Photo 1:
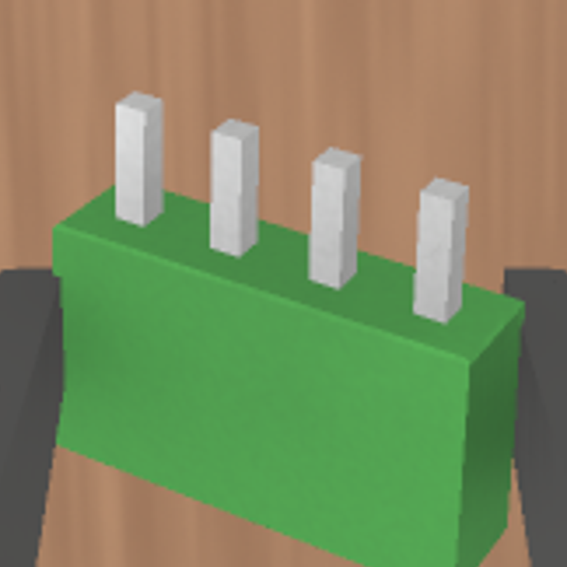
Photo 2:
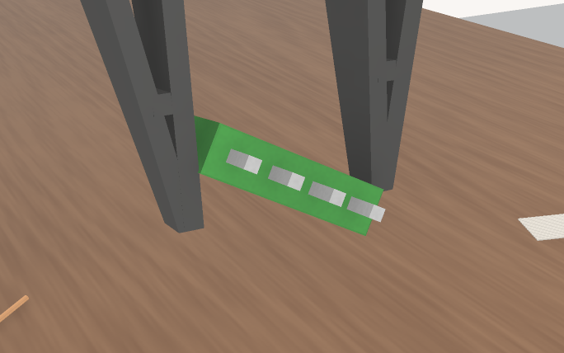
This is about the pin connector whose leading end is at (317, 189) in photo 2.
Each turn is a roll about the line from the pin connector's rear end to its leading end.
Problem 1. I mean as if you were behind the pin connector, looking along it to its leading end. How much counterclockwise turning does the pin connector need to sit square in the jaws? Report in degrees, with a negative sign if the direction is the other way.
-30

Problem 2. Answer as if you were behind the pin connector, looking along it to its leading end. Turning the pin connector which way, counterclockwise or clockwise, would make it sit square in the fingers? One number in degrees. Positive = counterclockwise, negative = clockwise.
-30
